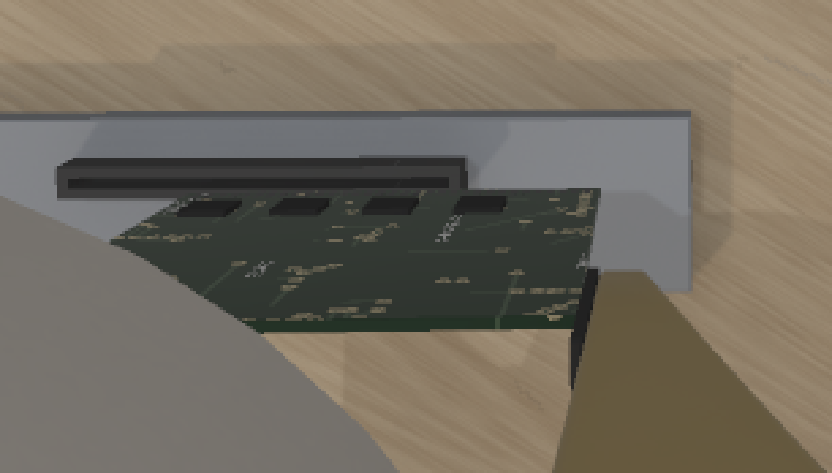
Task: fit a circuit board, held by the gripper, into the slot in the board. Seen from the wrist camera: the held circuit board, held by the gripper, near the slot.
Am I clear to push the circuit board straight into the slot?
No. Tilt the circuit board's tail end 2 deg to the left and 3 deg toward the bottom of the picture, pivoting on its leading end. Move the circuit board 28 mm to the left and 2 mm toward the bottom of the picture. Then push it straight in.
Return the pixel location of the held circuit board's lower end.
(396, 194)
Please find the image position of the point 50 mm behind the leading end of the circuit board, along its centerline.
(318, 280)
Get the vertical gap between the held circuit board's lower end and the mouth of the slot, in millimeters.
15 mm
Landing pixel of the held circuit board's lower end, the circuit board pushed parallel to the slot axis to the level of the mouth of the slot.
(416, 171)
